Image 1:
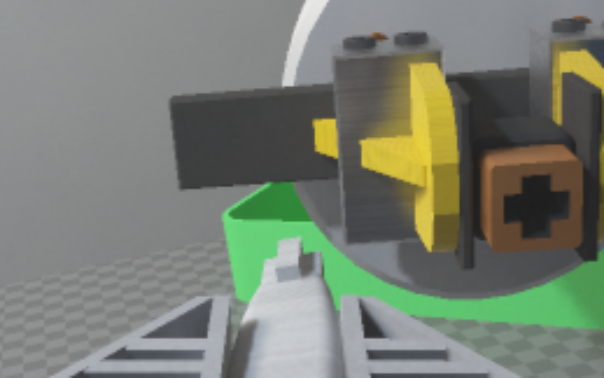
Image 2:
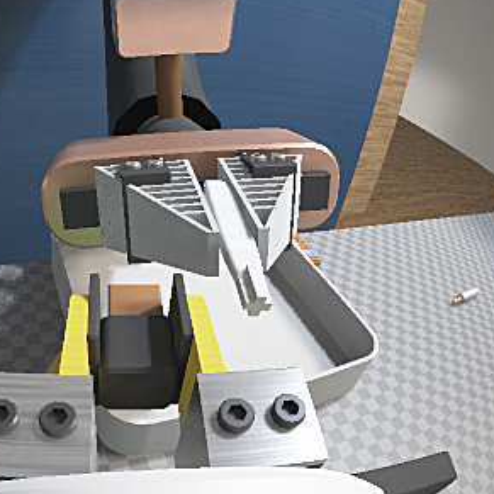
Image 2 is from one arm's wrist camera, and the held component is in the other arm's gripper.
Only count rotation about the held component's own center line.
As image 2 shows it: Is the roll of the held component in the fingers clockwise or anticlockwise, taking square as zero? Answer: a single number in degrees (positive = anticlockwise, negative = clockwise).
-10
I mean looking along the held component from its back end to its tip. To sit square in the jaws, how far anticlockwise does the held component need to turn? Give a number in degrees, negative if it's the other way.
-10
